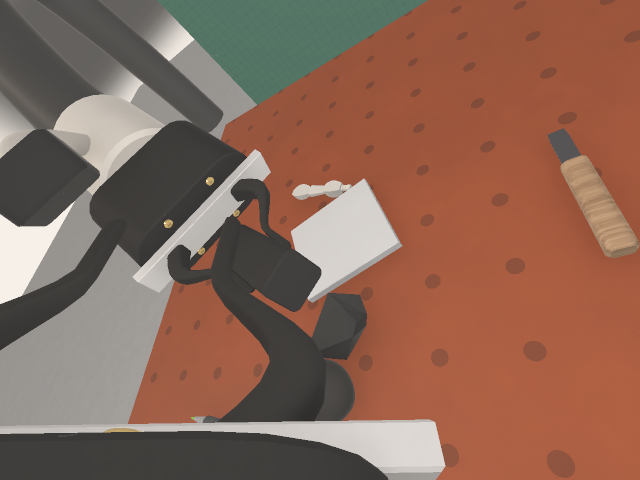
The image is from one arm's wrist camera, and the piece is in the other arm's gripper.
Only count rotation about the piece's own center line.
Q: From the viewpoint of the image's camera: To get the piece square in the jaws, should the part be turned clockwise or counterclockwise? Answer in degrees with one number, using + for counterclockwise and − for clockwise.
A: -9
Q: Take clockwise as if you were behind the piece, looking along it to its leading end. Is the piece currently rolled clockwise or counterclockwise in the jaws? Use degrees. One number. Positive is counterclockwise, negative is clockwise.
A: -9
